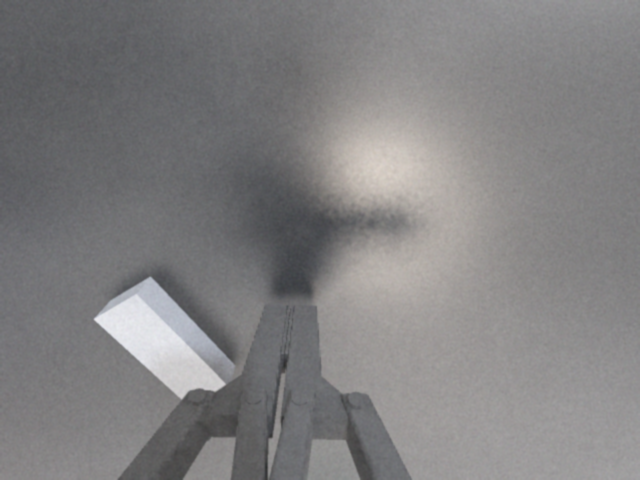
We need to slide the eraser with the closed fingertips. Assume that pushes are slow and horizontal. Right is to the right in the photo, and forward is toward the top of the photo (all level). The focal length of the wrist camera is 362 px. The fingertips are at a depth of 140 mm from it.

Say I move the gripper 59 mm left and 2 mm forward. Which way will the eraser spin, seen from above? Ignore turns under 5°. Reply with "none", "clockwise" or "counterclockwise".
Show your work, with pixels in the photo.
The push goes from (291, 314) to (137, 309).
In the photo, it goes mostly left.
The center of mass is at (170, 344).
The push's line passes above the center of mass.
Pushing left, above the center of mass, turns it counterclockwise.
Answer: counterclockwise
